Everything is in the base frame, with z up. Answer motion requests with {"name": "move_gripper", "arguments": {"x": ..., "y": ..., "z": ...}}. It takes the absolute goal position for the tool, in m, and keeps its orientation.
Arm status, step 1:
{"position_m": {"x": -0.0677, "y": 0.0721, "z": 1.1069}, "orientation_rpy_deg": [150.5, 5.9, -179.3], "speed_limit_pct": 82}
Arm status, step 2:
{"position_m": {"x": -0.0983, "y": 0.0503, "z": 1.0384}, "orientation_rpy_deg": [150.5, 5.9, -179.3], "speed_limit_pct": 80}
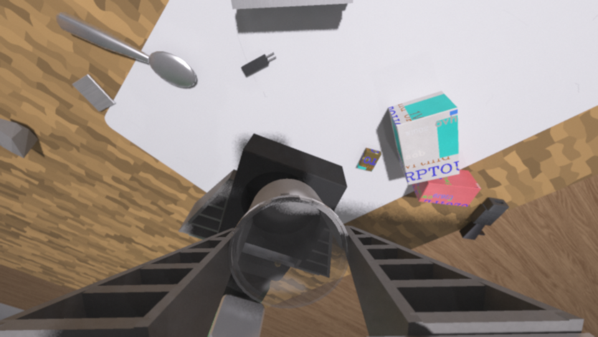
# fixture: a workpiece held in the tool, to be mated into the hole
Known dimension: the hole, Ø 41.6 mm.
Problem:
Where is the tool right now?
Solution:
{"x": -0.0983, "y": 0.0503, "z": 1.0384}
